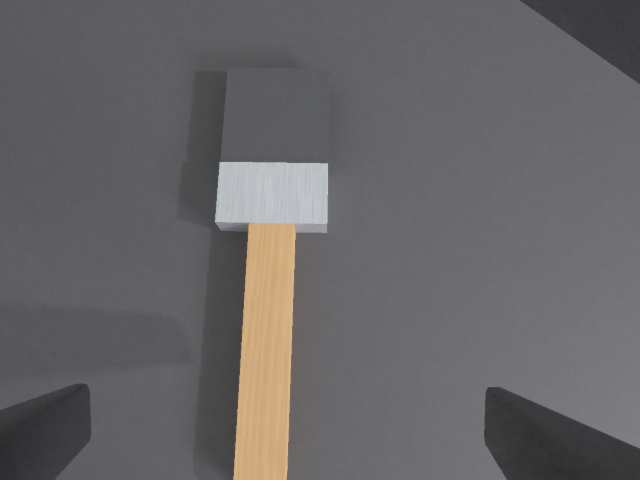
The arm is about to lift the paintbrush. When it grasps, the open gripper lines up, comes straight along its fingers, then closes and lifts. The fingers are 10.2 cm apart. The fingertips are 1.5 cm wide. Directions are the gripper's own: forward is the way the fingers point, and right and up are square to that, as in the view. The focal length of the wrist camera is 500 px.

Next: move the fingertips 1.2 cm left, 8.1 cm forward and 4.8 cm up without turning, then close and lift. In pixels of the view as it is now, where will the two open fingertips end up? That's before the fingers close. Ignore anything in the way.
[149, 215] and [397, 216]

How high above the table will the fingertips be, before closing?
0.7 cm

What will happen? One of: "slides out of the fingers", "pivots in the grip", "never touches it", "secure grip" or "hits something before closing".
secure grip

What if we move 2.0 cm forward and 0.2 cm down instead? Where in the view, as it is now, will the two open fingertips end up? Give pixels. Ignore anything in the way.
[121, 388] and [461, 390]

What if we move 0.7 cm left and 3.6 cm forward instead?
[120, 365] and [429, 367]

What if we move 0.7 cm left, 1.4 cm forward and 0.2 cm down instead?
[87, 399] and [443, 402]

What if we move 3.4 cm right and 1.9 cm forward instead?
[234, 384] and [578, 387]

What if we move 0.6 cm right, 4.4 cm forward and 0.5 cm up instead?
[165, 343] and [460, 344]

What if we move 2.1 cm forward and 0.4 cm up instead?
[123, 368] and [462, 370]

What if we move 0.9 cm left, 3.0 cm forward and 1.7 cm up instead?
[105, 317] and [428, 319]
